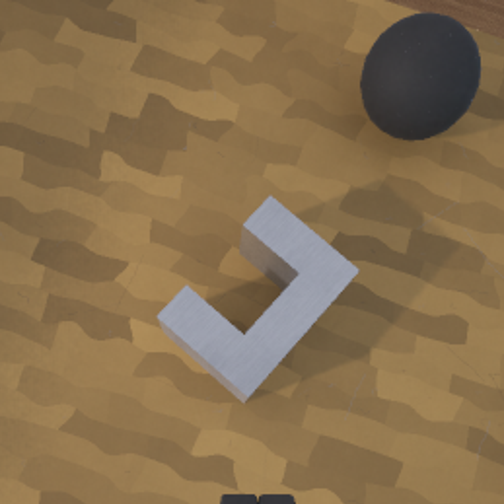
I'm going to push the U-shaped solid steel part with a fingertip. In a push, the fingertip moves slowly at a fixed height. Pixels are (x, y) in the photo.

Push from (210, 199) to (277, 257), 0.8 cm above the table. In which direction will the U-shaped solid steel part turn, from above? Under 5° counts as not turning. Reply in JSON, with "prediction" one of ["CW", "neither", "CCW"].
{"prediction": "CW"}
